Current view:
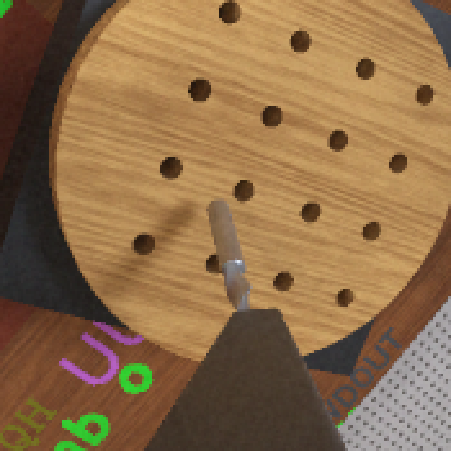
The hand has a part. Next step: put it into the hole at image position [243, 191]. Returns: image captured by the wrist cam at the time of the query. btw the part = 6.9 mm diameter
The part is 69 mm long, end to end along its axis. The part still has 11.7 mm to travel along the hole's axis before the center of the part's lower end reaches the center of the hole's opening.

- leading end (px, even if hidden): (217, 207)
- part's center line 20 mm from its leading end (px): (227, 247)
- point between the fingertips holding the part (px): (259, 335)
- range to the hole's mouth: 25.4 cm
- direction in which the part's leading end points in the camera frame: [-0.21, -0.51, 0.83]
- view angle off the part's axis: 35.0°
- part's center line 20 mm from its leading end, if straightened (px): (239, 227)
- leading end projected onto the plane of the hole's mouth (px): (206, 197)
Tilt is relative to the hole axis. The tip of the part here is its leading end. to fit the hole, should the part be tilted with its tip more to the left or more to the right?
left
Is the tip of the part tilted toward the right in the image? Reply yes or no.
yes
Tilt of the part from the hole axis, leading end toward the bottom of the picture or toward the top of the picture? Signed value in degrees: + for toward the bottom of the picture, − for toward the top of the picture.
-17.2
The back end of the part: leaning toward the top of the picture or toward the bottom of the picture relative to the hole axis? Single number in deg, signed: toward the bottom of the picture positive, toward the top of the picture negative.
17.2
